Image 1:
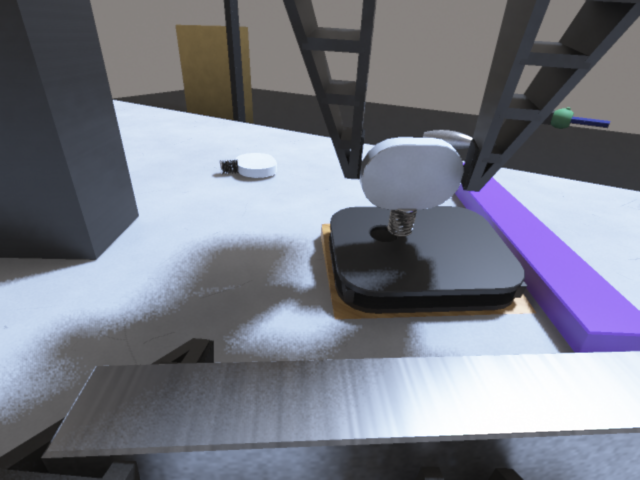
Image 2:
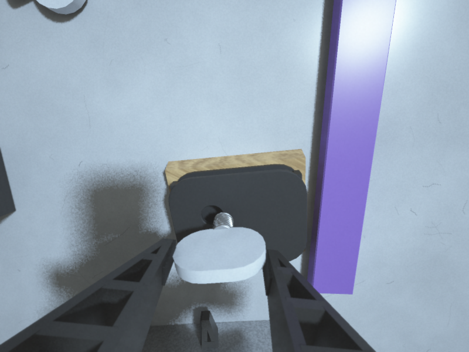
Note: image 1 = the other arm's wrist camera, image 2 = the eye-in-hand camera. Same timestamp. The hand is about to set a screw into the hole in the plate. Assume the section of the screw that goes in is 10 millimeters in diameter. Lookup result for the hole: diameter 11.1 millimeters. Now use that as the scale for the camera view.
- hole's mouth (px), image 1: [383, 233]
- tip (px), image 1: [399, 230]
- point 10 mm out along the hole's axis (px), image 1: [387, 212]
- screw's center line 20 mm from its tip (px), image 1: [408, 185]
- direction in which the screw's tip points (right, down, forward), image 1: [-0.04, 0.80, 0.60]
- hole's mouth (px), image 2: [212, 215]
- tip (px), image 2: [223, 220]
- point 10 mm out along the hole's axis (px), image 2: [210, 226]
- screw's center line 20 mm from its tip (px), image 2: [220, 246]
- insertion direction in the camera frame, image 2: [0.02, -0.35, 0.94]
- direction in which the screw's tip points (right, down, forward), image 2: [0.02, -0.35, 0.94]
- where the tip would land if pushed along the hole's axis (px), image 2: [223, 217]
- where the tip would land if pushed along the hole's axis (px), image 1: [398, 235]
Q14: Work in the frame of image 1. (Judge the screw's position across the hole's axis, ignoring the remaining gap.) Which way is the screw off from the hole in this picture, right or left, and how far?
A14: Right, 6 mm
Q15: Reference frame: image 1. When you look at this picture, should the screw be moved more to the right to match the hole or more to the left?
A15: left
